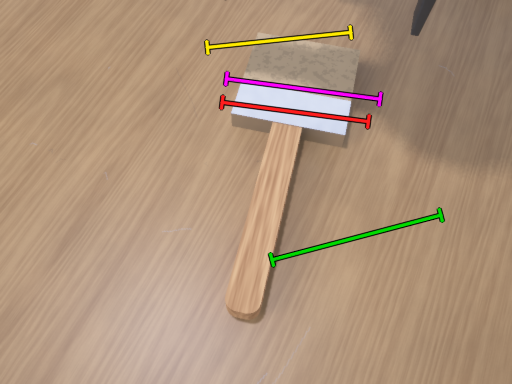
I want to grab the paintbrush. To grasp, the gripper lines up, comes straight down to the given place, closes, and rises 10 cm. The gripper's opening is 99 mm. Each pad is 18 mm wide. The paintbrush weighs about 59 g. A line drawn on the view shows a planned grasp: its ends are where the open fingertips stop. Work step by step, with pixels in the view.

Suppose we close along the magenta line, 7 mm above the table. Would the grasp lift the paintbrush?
Open fingertips: (226, 78) and (380, 99)
Way in: clear.
The fingers overlap it by 6 mm from their tips.
Width at the pads: 70 mm
Once gripped, the pads press on it head-on.
Weight: about 59 g
Center of mass: (288, 125), 27 mm horizontally from the middle of where it's gripped
The pads can hold that.
Answer: Yes.
